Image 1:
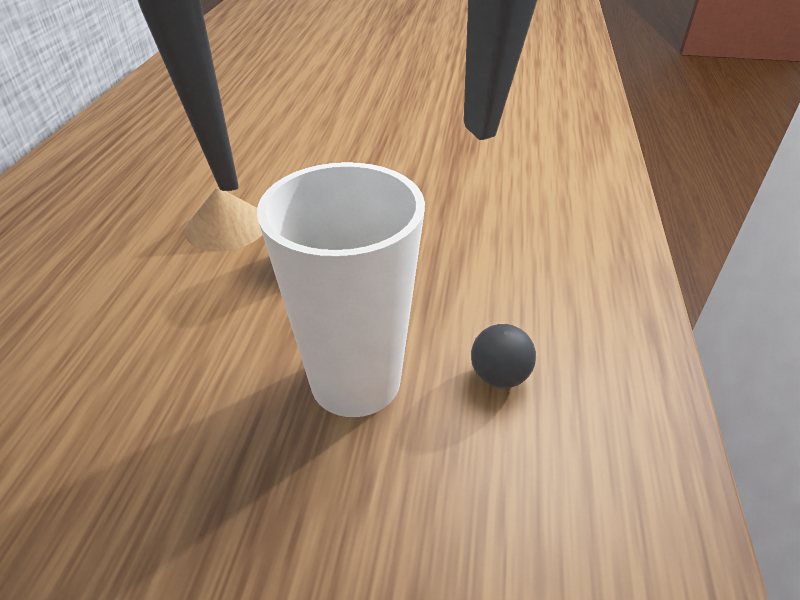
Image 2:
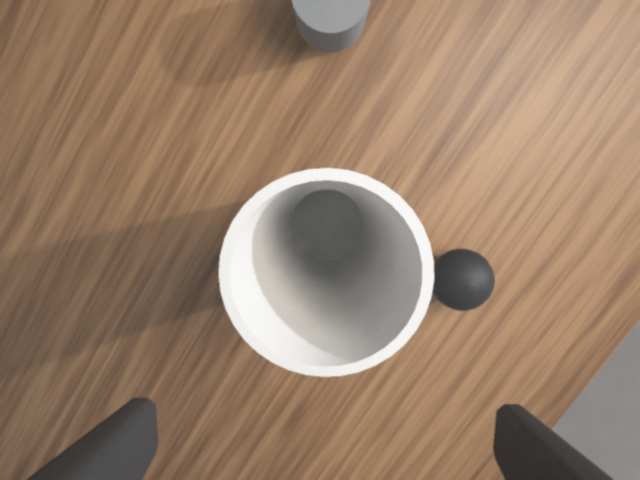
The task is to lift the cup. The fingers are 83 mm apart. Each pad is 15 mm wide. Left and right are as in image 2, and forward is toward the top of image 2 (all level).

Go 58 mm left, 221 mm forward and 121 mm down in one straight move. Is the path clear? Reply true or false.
true
